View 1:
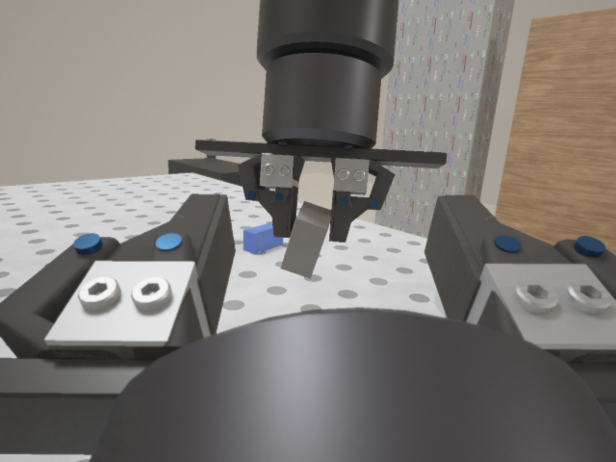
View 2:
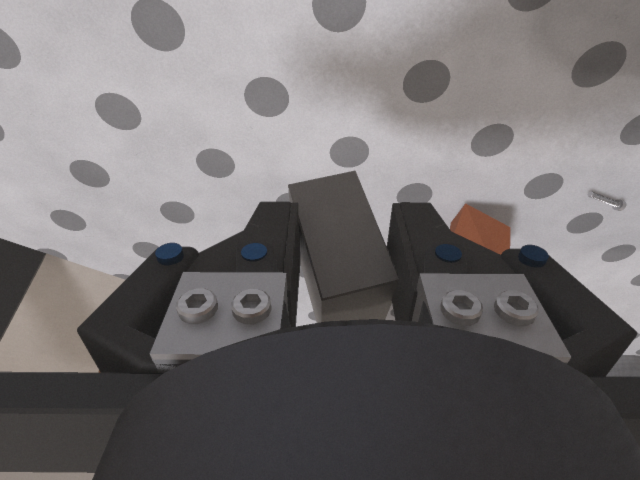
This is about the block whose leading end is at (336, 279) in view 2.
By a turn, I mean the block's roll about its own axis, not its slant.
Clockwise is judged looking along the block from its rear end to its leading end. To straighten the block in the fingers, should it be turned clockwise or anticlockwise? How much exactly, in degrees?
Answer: 15 degrees clockwise

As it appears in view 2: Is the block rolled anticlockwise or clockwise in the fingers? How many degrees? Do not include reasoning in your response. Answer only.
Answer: 15 degrees anticlockwise

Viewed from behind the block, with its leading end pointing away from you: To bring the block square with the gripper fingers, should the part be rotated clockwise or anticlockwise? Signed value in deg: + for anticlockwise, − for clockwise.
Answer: -15
